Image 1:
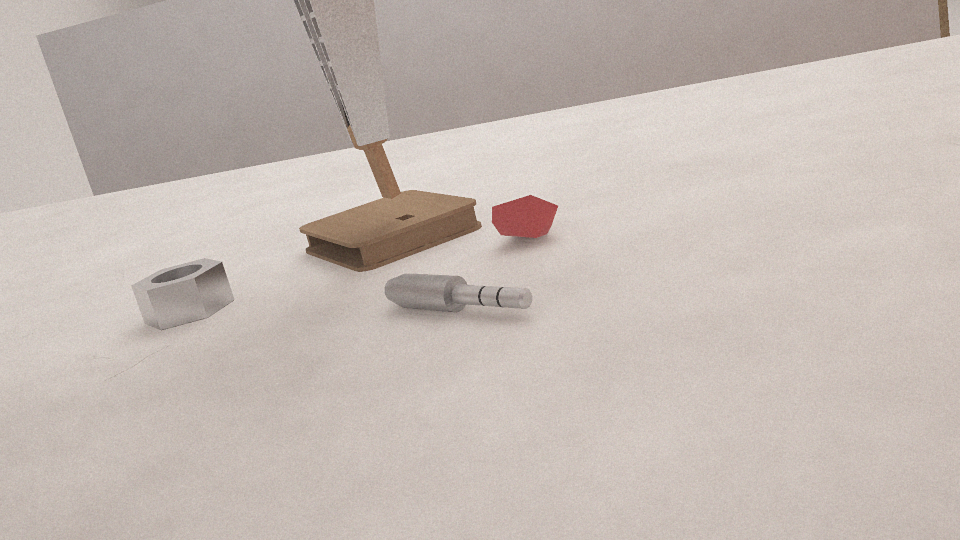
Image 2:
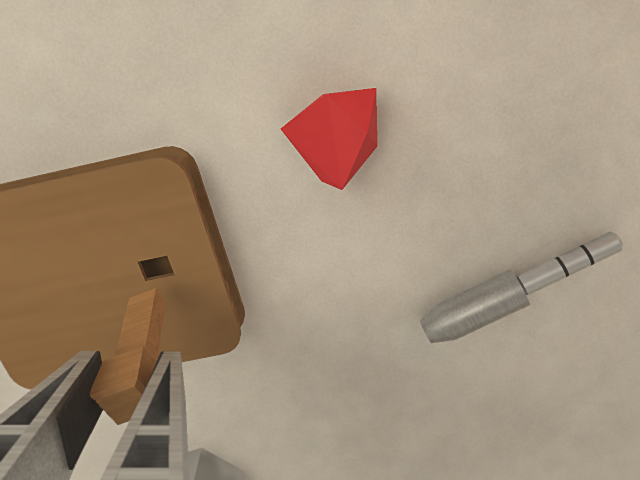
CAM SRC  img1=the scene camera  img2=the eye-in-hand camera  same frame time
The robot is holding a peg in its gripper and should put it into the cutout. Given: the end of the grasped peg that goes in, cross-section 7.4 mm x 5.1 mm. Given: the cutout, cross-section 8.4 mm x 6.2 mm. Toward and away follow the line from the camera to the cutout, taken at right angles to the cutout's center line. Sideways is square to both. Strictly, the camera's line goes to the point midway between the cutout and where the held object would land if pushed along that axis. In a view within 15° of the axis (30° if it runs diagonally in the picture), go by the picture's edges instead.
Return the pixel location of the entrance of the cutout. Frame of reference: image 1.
(405, 217)

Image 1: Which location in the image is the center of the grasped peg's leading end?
(391, 195)

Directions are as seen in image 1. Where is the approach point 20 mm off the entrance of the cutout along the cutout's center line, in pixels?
(393, 172)

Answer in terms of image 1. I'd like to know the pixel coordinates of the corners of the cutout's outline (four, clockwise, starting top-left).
(394, 218), (407, 214), (415, 216), (403, 220)

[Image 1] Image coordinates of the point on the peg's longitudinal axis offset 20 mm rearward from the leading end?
(374, 152)

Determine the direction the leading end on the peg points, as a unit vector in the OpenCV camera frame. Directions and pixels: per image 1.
[0.31, 0.84, 0.44]

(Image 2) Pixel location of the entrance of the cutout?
(156, 268)

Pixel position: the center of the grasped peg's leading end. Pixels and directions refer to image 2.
(147, 299)

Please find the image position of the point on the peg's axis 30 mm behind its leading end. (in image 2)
(129, 390)

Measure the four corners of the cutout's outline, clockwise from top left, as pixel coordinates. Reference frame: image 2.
(137, 261), (167, 255), (174, 275), (145, 281)

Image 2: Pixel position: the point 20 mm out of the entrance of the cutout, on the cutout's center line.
(133, 307)

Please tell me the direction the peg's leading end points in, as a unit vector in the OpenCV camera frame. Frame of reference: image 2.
[-0.15, -0.53, 0.83]

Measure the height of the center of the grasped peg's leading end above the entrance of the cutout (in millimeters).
11.0 mm

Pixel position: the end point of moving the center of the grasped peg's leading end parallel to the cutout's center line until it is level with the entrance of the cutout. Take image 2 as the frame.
(159, 279)

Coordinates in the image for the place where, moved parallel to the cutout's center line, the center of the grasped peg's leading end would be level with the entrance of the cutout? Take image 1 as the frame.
(398, 219)

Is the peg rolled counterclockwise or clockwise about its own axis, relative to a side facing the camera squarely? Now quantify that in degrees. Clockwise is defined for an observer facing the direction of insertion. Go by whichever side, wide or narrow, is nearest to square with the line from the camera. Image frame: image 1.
counterclockwise, 29°

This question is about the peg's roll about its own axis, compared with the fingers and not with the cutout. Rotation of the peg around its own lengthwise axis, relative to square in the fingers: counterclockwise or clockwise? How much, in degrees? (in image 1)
counterclockwise, 21°

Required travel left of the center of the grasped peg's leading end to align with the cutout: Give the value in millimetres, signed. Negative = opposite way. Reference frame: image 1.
-3.2

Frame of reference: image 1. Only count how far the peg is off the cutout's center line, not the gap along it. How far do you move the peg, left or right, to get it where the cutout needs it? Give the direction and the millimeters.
3.2 mm right

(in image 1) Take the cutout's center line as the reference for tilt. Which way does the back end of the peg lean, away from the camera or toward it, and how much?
Toward the camera, 9 degrees.

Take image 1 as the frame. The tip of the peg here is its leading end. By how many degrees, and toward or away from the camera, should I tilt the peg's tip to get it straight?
9 degrees, toward the camera.

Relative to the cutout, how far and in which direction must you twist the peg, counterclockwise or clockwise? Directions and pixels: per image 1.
Twist it 7° clockwise.

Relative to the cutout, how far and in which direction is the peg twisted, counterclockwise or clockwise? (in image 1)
It's twisted 7° counterclockwise.

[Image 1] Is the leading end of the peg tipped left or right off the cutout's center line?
right

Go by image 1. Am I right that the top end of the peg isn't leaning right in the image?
Yes

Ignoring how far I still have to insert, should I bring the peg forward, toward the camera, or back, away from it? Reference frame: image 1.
I should bring it back.
